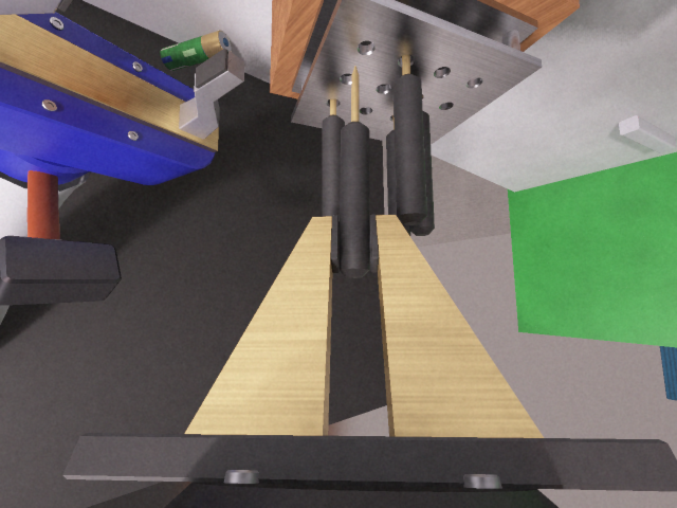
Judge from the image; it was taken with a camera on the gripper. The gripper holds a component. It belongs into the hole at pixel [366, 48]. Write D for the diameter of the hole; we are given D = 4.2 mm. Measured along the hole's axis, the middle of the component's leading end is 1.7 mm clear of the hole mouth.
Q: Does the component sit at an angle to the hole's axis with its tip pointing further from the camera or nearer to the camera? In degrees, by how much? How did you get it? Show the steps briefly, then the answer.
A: If it were straight, the component would be seen about 51° from end-on
It's seen about 49° from end-on
Its back end leans 51 - 49 = 2° nearer to the camera, so its tip points further from the camera
Answer: 2 degrees further

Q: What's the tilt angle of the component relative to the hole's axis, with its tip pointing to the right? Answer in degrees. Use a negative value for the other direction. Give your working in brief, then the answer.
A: Tip at (355, 65)
50 mm back along its center line: (354, 227)
If it were straight, that would be at (357, 228)
The difference has a component of 3.4 px to the left
At about 3.58 px/mm, that's 3.4 / 3.58 = 0.9 mm
Its back end leans asin(0.9 / 50) = 1° that way, so its tip points to the right
Answer: 1

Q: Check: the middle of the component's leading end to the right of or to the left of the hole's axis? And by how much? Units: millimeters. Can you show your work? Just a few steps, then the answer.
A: Tip at (355, 65), hole at (366, 48)
Gap along the axis ≈ 1.7 mm
Pushed straight in, it lands at (355, 60)
Its miss has a component of 10.9 px to the left
Scale that way ≈ 3.41 px/mm
Offset = 10.9 / 3.41 = 3.2 mm
Answer: 3.2 mm left

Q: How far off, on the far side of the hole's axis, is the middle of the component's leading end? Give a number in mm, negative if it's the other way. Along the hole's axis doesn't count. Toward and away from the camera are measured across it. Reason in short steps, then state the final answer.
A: Tip at (355, 65), hole at (366, 48)
Gap along the axis ≈ 1.7 mm
Pushed straight in, it lands at (355, 60)
Its miss has a component of 11.9 px further from the camera
Scale that way ≈ 2.65 px/mm
Offset = 11.9 / 2.65 = 4.5 mm
Answer: 4.5
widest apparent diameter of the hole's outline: 15 px
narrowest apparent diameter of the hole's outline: 12 px
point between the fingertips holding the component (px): (353, 222)
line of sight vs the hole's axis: 49 degrees
